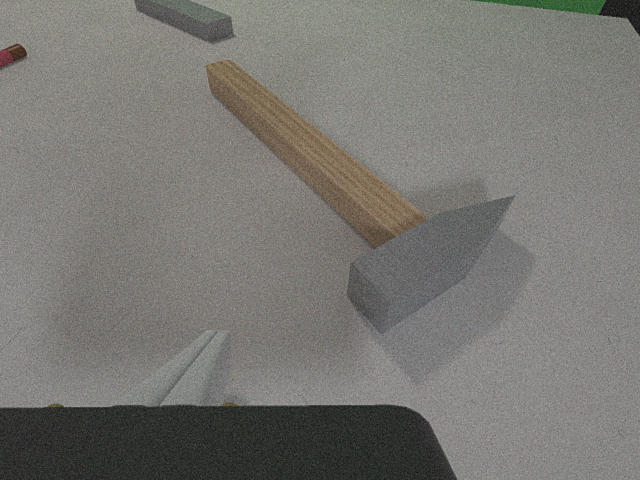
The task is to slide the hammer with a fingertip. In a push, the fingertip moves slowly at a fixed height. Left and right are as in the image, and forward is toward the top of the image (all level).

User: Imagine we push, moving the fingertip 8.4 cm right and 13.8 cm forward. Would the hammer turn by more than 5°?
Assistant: Yes.

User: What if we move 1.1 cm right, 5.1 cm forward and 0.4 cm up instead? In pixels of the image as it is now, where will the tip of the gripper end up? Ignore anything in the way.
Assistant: (262, 239)

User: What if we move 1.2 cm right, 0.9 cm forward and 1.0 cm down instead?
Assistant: (256, 340)

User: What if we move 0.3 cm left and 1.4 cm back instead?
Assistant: (203, 387)
